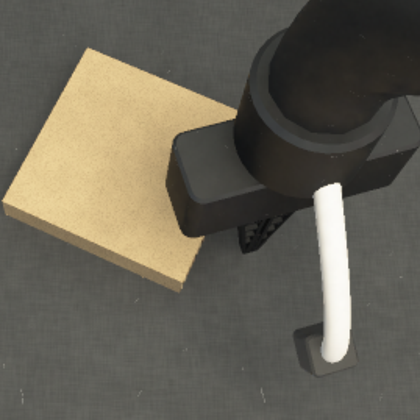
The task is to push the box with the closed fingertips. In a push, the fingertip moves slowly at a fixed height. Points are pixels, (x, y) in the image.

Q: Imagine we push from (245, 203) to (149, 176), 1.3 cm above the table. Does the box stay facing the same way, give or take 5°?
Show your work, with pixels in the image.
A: In the image, it goes mostly left.
The center of mass is at (131, 166).
The push's line passes through the center of mass.
Pushing left, through the center of mass, slides it with almost no turn.
Answer: Yes
